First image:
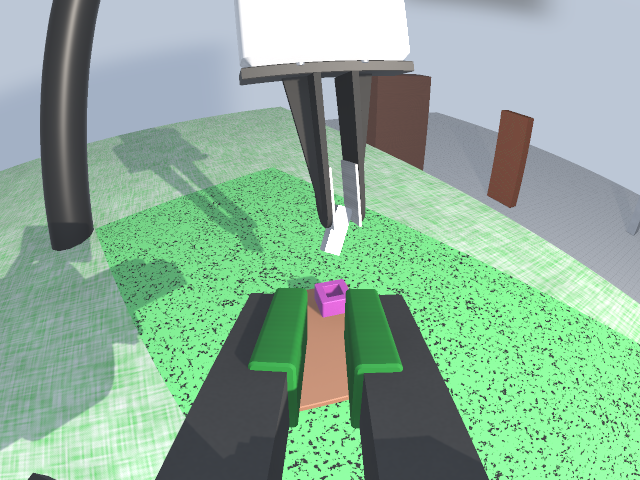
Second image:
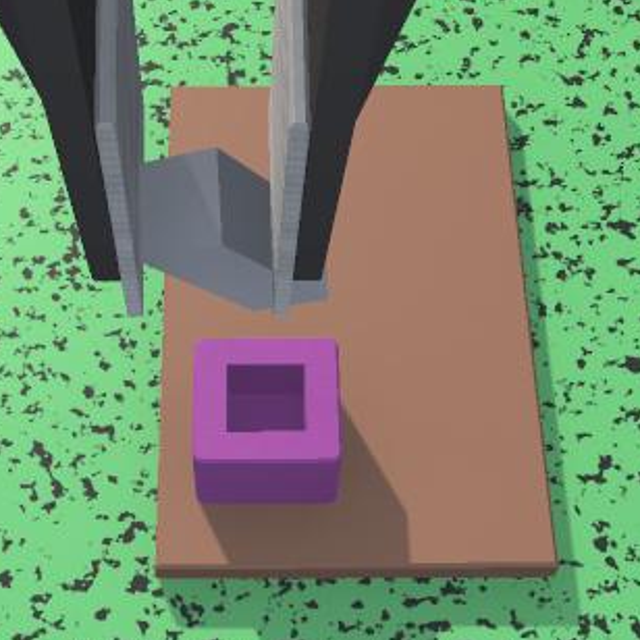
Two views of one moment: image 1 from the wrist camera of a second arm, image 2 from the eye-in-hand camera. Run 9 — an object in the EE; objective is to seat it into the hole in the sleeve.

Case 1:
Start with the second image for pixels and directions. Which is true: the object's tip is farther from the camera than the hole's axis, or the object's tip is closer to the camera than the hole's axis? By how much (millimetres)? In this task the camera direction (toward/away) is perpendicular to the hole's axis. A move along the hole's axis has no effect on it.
0 mm
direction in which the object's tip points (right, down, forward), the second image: [0.41, 0.01, 0.91]
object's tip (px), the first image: [329, 252]

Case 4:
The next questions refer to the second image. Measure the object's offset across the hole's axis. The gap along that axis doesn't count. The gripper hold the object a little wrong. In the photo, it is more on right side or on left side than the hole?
Right side

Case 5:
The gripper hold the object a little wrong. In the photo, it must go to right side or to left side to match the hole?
Left side
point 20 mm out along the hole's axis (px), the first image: [333, 264]
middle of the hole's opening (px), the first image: [333, 290]
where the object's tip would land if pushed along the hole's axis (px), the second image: [284, 400]
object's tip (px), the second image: [288, 265]

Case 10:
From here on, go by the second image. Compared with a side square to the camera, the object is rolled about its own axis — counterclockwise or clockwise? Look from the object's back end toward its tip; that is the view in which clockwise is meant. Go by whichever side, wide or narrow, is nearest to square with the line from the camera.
counterclockwise
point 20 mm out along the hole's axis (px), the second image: [267, 307]

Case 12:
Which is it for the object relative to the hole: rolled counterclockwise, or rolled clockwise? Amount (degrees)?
clockwise, 2°
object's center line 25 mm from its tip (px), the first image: [341, 210]
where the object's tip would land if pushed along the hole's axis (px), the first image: [329, 290]
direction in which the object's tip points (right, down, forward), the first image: [-0.28, 0.96, 0.02]

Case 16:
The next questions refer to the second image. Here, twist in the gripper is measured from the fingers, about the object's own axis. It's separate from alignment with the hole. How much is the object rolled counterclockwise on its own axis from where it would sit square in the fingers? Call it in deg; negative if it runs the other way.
+3
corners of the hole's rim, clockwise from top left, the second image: [228, 365], [304, 364], [306, 430], [227, 431]
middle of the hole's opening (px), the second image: [266, 397]
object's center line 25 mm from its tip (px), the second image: [187, 210]

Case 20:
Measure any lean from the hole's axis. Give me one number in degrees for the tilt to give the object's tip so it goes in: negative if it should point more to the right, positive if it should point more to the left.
+24°

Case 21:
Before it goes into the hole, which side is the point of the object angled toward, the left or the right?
It's angled toward the right.
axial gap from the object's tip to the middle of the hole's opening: 29 mm

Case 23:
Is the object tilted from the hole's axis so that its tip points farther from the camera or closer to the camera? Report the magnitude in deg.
farther, 26°

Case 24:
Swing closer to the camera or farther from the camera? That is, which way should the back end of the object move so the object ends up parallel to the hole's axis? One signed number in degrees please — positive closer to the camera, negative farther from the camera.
-26

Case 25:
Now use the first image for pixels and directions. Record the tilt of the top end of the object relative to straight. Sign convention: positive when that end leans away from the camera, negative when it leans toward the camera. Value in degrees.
31°

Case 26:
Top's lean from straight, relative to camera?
31° away from the camera.
